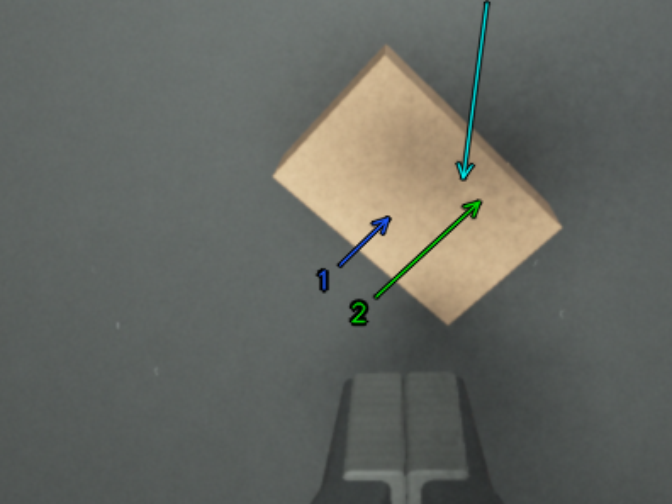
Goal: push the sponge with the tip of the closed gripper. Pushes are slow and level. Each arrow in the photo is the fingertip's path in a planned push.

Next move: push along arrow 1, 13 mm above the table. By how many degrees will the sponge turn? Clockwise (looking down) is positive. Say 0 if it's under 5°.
0
